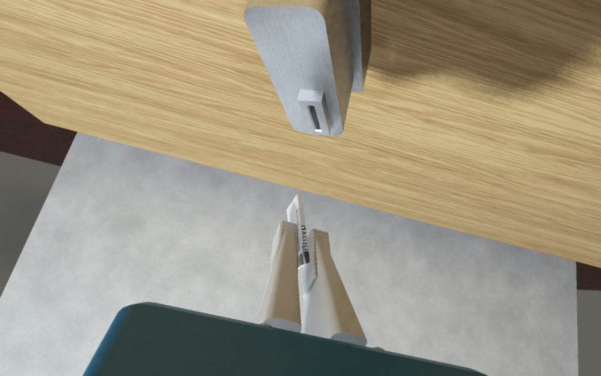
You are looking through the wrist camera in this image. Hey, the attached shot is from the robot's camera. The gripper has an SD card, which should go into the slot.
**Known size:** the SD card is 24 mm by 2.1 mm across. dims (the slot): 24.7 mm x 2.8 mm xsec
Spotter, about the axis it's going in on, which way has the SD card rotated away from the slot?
Clockwise
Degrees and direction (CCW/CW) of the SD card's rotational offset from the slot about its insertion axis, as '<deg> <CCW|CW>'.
26 CW
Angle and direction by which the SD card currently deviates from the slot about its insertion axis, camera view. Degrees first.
26° clockwise
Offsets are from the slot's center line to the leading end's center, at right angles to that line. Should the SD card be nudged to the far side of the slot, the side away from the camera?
No
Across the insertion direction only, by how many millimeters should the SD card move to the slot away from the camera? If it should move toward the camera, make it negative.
-2.9 mm
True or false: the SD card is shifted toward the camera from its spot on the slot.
False
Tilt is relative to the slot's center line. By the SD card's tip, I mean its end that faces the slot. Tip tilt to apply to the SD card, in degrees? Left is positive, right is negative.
-19°
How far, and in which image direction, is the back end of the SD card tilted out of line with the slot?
19° to the right
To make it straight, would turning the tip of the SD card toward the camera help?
Yes
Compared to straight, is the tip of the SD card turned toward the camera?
No
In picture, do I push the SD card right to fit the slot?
Yes
